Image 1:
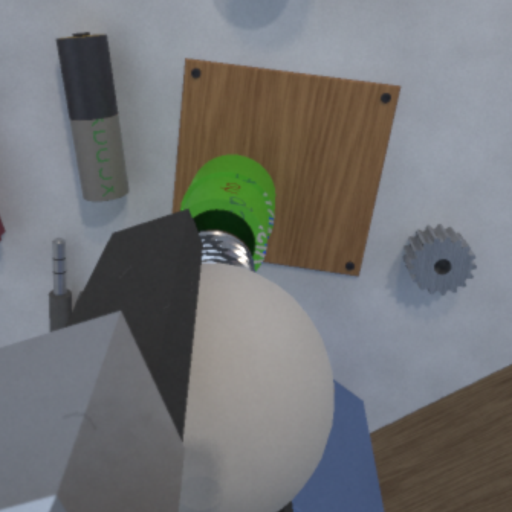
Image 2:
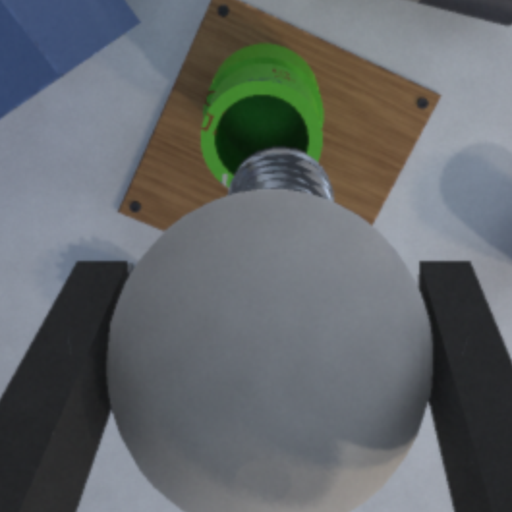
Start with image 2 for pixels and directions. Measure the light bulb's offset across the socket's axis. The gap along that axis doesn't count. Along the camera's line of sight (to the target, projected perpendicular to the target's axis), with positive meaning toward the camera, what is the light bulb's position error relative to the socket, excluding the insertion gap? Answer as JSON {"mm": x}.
{"mm": -3.9}
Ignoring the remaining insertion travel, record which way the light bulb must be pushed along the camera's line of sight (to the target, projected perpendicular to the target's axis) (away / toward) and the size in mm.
Toward, 3.9 mm
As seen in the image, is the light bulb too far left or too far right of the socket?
Too far right
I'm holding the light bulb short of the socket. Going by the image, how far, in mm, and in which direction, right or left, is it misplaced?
5.5 mm, right
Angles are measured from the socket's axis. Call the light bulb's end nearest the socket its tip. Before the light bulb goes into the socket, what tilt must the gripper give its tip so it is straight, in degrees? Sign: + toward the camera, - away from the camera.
-6°
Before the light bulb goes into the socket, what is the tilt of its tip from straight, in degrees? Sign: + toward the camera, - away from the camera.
+6°
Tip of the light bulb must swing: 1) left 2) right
1
